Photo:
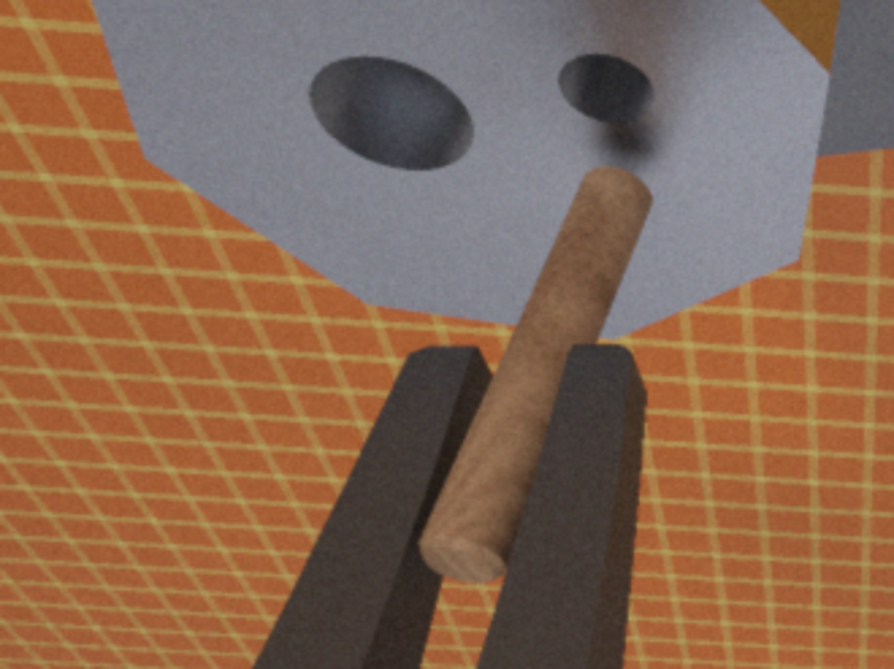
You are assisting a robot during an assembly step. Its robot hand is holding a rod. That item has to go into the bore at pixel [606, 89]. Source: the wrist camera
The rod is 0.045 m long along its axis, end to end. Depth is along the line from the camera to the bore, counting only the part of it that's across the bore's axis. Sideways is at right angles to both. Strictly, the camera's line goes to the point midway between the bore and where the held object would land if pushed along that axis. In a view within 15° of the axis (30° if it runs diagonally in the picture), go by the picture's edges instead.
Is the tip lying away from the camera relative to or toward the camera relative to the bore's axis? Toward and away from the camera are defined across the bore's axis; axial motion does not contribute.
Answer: away
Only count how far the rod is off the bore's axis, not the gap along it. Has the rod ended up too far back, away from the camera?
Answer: Yes
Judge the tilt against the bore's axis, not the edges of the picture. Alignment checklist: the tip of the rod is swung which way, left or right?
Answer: right
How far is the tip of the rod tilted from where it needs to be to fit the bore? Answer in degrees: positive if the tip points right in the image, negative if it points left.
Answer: +7°
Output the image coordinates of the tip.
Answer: (619, 187)
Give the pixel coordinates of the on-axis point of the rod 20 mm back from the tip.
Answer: (556, 337)
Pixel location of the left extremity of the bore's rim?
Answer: (559, 75)
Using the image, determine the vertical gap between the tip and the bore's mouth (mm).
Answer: 3 mm
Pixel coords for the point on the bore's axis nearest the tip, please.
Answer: (600, 110)
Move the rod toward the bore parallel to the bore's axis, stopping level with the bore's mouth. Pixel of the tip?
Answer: (625, 166)
